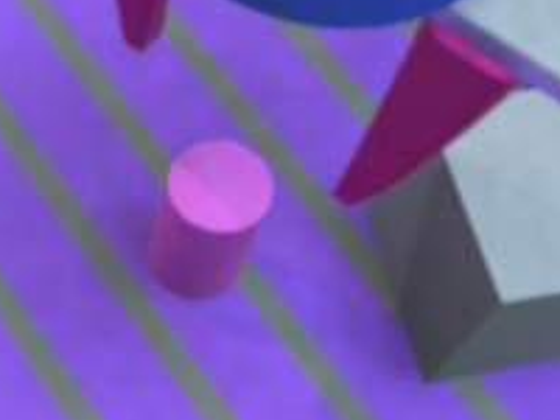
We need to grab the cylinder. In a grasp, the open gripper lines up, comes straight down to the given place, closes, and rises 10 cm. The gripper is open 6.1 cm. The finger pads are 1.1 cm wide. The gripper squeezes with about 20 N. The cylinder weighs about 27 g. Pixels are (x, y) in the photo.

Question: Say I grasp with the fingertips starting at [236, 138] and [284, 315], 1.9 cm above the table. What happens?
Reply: It slips out as the fingers close.
